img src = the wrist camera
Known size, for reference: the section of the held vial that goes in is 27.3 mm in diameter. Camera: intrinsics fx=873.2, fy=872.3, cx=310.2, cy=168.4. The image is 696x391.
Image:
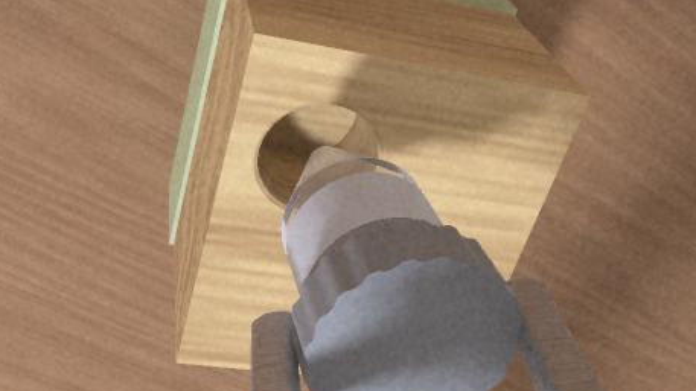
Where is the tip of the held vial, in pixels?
(324, 160)
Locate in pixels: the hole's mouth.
(319, 161)
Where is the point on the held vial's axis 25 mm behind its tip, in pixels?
(354, 224)
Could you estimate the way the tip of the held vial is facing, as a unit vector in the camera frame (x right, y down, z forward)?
[-0.21, -0.48, 0.85]
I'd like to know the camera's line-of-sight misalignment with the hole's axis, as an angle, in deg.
31.4
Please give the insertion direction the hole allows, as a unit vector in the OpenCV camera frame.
[-0.14, -0.51, 0.85]
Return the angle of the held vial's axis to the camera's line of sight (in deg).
31.3
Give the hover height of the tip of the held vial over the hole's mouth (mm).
14.6
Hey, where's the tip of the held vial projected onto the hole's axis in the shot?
(329, 195)
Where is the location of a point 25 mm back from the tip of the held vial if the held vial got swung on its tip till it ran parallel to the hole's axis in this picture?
(345, 228)
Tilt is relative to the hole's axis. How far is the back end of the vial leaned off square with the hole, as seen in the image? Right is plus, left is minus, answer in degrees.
4.2°
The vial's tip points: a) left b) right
a
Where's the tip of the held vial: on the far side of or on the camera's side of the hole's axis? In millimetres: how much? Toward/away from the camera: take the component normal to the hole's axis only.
8.7 mm to the camera's side
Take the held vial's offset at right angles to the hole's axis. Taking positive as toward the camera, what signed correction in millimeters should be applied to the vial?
-8.7 mm
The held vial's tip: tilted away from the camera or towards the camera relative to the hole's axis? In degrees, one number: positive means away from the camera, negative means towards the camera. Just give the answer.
+0.4
